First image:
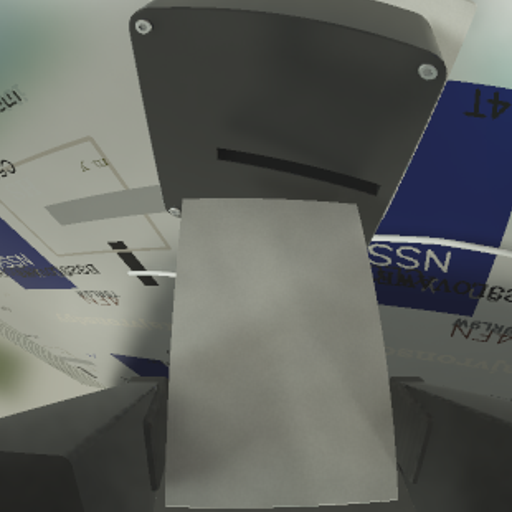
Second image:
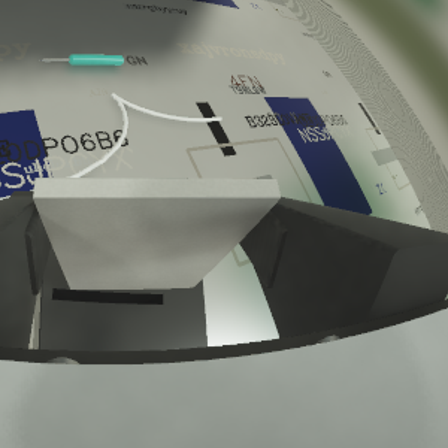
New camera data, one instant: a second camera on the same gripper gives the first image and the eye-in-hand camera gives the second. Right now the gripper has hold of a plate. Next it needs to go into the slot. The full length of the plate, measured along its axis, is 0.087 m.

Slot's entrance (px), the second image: [110, 297]
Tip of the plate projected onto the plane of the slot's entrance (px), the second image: [121, 291]
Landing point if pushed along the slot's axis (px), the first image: [280, 172]
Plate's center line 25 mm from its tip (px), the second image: [137, 269]
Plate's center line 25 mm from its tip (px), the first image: [275, 269]
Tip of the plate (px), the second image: [132, 284]
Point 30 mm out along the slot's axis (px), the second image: [131, 283]

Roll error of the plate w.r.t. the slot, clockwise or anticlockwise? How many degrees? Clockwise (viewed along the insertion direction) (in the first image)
0 degrees
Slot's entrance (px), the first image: [298, 169]
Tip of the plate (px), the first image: [270, 203]
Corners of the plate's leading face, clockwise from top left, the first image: [182, 198], [356, 203], [352, 213], [184, 208]
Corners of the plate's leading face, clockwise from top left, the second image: [70, 278], [192, 277], [192, 287], [70, 289]

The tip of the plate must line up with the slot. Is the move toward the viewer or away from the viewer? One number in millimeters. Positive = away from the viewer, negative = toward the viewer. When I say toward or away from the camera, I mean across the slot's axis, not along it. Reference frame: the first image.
-4

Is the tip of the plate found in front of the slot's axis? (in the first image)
No

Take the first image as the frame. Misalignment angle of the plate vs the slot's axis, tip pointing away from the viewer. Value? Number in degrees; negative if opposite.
+1
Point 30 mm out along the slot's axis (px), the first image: [280, 235]

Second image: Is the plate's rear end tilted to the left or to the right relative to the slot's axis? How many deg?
Left, 15 degrees

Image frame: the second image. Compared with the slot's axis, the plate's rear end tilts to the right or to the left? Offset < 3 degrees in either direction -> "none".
Left
